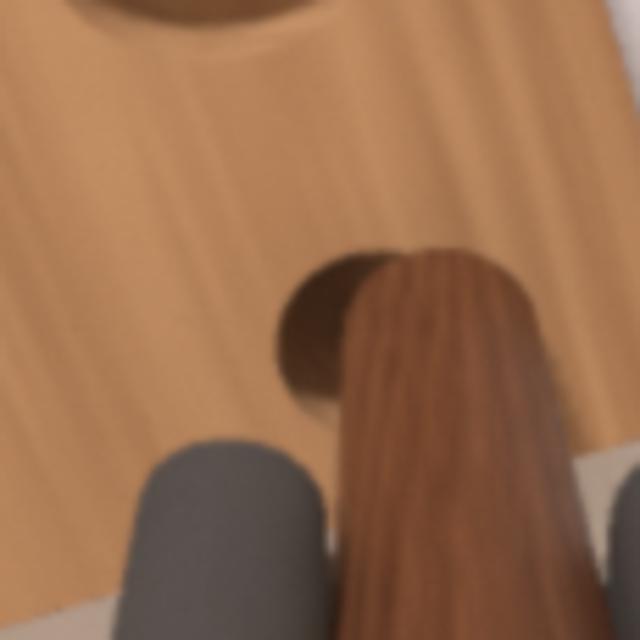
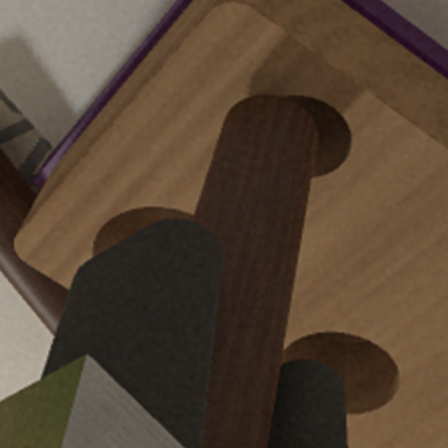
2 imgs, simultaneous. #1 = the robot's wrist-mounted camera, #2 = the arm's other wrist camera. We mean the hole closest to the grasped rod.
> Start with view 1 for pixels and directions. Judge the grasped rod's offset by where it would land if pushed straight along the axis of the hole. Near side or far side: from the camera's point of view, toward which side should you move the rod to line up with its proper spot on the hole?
Far side
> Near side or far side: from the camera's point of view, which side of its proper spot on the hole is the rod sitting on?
Near side
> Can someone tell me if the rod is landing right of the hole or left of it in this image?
It's landing right of it.
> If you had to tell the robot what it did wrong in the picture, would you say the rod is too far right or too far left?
I'd say it's too far right.
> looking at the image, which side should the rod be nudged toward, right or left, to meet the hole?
left
